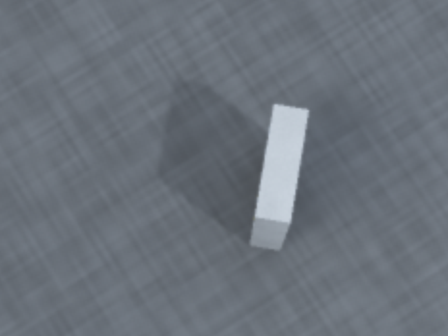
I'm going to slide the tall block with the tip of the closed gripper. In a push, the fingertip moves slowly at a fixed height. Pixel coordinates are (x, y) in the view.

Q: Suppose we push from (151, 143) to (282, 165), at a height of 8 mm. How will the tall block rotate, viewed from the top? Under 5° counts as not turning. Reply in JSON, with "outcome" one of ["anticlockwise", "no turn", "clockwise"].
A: {"outcome": "clockwise"}
